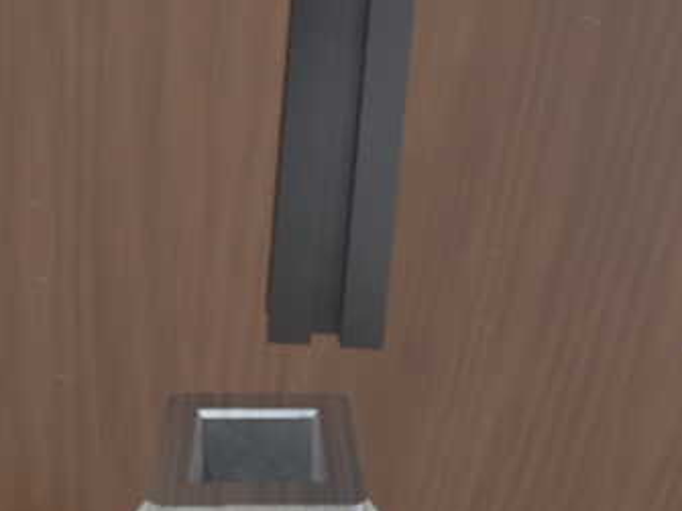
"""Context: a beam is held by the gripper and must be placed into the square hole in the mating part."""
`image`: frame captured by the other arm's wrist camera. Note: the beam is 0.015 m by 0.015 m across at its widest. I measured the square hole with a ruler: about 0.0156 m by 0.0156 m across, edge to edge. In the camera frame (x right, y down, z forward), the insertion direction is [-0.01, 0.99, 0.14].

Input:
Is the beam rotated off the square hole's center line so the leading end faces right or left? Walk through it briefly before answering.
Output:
Leading end at (320, 325)
30 mm back along its center line: (339, 110)
If it were straight, that would be at (323, 112)
The difference has a component of 16.3 px right
At about 7.44 px/mm, that's 16.3 / 7.44 = 2.2 mm
Its back end leans asin(2.2 / 30) = 4° that way, so its leading end points left
So: Left
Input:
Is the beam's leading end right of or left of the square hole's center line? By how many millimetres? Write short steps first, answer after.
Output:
Leading end at (320, 325), square hole at (257, 443)
Gap along the axis ≈ 13.4 mm
Pushed straight in, it lands at (319, 415)
Its miss has a component of 61.3 px right
Scale that way ≈ 7.33 px/mm
Offset = 61.3 / 7.33 = 8.4 mm
So: 8.4 mm right
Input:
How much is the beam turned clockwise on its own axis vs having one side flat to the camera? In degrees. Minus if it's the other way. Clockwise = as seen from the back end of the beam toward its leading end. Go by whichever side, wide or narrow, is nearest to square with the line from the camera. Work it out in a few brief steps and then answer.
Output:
Across its leading end, its midline runs from (266, 321) to (374, 328)
Square to the camera, that would run from (266, 319) to (374, 331)
So it's rolled about 7° counterclockwise
So: -7
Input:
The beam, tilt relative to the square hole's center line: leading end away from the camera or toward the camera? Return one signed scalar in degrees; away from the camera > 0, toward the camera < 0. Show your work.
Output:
If it were straight, the beam would be seen about 66° from end-on
It's seen about 69° from end-on
Its back end leans 69 - 66 = 3° away from the camera, so its leading end points toward the camera
So: -3
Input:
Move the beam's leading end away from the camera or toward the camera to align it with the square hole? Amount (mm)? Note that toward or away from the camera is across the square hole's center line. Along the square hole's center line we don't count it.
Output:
7.2 mm toward
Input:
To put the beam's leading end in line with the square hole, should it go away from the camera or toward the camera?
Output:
Toward
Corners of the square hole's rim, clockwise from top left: (202, 412), (312, 412), (320, 478), (194, 478)
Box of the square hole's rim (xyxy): [194, 412, 320, 478]
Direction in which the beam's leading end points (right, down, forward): [-0.08, 0.99, 0.08]
